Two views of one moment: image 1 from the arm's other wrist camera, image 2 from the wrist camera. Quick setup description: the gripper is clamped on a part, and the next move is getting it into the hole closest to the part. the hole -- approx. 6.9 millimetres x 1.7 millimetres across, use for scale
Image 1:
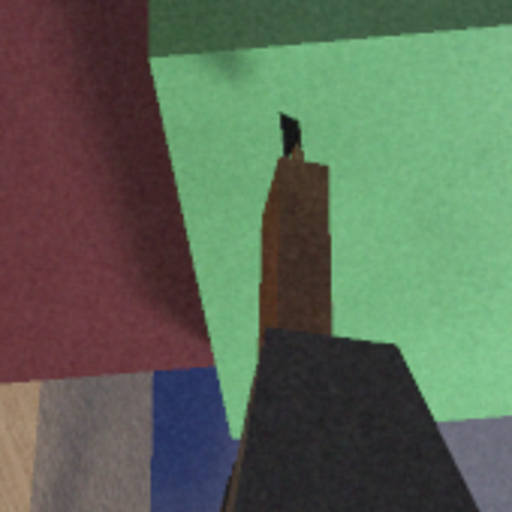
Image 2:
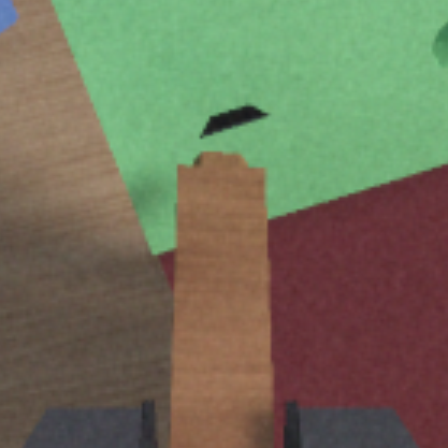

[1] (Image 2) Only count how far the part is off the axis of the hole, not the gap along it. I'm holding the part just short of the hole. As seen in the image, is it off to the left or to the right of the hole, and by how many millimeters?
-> To the left, 2.1 mm
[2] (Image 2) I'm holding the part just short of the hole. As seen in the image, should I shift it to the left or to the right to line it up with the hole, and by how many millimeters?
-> To the right, 2.1 mm
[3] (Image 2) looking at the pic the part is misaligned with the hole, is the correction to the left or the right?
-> to the right
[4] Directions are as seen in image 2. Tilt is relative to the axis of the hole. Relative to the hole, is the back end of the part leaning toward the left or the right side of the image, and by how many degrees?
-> Toward the left side, 9 degrees
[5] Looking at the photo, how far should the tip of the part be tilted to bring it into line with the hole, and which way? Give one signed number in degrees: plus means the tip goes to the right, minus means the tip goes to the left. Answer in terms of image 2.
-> -9°
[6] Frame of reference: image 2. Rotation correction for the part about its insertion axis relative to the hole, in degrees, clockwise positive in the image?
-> -17
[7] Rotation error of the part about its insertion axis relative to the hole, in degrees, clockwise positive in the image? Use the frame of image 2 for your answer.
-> +17
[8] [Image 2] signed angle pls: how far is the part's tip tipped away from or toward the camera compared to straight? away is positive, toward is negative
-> -3°
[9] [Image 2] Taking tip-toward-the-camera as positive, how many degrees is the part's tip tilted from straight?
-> 3 degrees
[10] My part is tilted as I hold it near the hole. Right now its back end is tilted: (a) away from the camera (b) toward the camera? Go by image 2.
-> a
